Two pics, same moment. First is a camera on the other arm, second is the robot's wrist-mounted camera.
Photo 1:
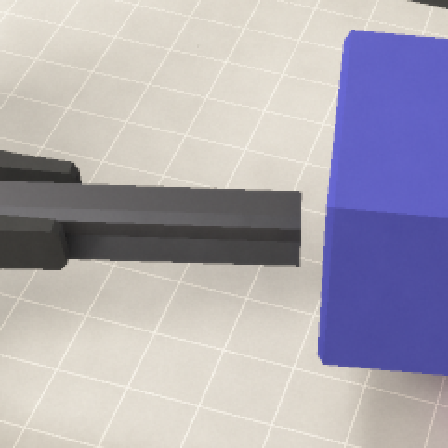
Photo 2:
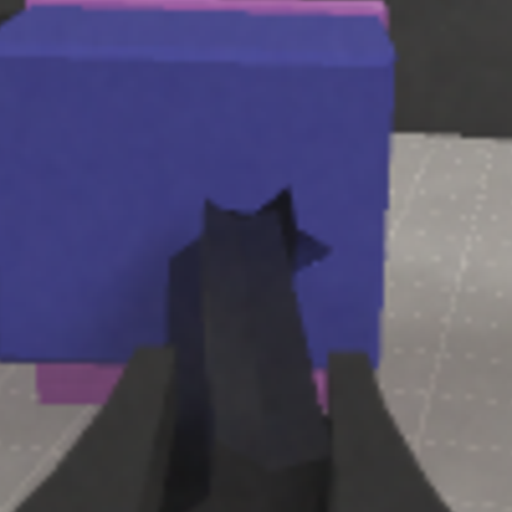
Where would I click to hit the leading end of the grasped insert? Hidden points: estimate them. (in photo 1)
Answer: (300, 229)
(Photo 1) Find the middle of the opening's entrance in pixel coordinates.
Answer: (325, 252)
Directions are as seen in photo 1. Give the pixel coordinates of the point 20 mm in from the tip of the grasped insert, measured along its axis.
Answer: (204, 226)
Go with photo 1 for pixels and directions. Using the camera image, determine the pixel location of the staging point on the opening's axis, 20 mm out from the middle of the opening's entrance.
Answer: (229, 243)
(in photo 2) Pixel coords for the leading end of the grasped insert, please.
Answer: (230, 251)
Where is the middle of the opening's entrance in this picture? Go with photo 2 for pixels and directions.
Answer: (264, 251)
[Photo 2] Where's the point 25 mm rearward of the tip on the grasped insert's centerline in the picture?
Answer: (238, 325)
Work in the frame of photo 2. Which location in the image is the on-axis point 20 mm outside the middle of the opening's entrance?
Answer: (260, 306)
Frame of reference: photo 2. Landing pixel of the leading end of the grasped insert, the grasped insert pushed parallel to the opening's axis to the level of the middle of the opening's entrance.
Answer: (233, 237)
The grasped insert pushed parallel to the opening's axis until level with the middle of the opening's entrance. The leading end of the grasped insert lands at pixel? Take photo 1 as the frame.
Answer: (327, 231)
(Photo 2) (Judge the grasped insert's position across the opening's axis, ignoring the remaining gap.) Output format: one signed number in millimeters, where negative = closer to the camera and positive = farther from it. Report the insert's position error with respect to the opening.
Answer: -1.3
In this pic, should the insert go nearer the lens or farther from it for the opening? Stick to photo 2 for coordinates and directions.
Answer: Farther
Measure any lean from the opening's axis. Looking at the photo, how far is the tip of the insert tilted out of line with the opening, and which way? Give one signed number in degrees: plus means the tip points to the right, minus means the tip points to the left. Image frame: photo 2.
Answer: -5°
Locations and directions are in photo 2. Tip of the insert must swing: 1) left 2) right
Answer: 2
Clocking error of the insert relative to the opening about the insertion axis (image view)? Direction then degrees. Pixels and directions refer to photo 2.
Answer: CW 28 deg
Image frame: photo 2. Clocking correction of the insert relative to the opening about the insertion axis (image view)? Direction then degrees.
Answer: CCW 28 deg
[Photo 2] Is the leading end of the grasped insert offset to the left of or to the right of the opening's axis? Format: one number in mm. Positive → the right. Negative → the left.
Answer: -4.3
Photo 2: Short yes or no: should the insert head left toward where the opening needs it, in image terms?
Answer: No
